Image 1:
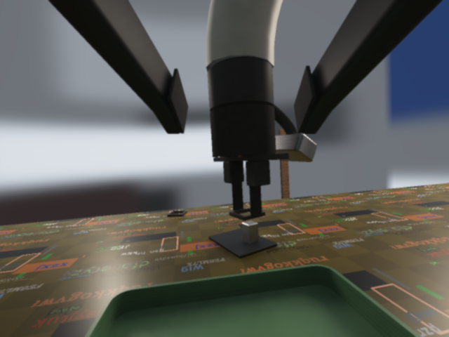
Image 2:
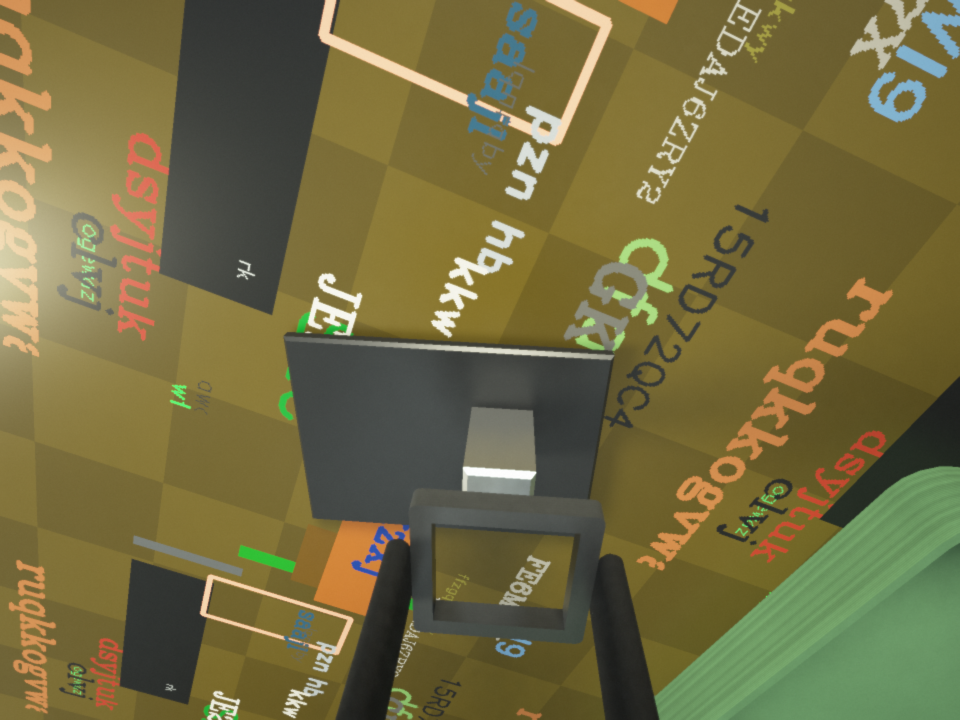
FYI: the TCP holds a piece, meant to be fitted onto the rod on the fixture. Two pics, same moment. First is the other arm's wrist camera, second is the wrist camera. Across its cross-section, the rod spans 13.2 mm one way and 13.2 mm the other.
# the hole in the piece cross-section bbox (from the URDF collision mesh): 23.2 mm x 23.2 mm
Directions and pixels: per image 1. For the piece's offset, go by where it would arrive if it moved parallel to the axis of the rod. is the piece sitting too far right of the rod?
no
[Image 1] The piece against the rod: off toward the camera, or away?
toward the camera
